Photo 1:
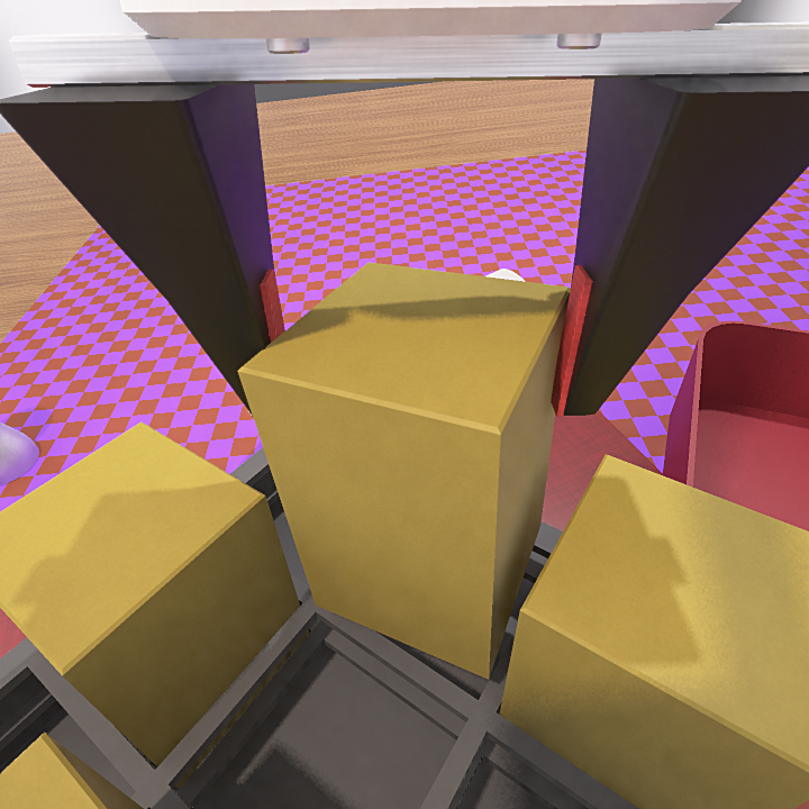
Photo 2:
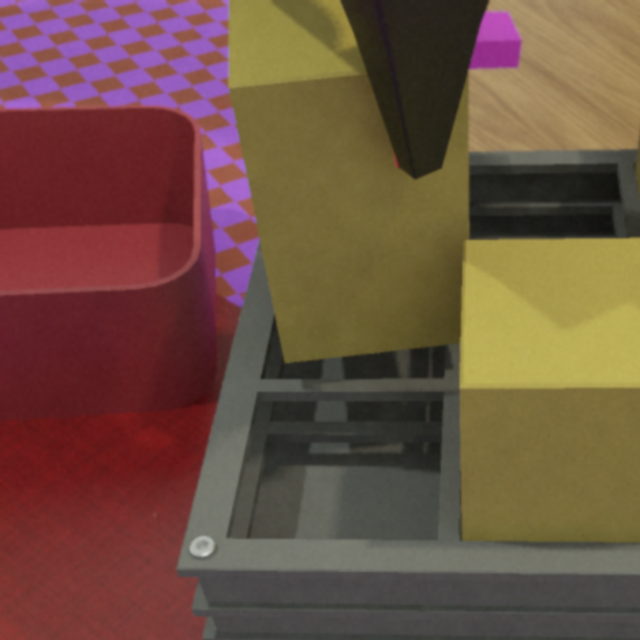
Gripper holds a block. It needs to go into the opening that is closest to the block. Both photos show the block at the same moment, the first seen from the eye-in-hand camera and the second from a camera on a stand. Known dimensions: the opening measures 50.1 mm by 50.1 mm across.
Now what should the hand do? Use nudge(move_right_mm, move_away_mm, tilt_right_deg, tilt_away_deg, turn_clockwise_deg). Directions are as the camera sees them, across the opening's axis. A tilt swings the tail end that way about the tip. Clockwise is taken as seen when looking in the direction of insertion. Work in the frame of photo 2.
nudge(-3.7, 1.8, 0, 3, 9)
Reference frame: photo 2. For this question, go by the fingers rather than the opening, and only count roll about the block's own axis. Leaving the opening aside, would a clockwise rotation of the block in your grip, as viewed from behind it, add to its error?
Yes
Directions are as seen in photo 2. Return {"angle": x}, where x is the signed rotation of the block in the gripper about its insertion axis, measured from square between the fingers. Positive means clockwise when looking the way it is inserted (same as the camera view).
{"angle": 26}
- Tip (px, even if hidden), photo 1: (433, 564)
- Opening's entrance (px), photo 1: (444, 576)
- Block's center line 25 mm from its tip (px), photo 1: (429, 506)
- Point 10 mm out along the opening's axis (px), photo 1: (444, 557)
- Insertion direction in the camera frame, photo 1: [0.04, 0.77, 0.64]
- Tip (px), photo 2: (369, 293)
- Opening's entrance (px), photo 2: (359, 319)
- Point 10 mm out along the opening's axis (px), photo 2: (356, 291)
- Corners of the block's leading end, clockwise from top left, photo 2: (282, 249), (443, 231), (466, 342), (287, 362)
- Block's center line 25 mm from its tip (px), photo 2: (361, 218)
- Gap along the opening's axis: 10 mm
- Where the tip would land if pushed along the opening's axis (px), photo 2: (372, 322)
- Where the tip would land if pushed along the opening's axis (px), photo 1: (433, 584)
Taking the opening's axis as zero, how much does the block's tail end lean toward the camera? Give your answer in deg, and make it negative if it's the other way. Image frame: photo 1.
-1
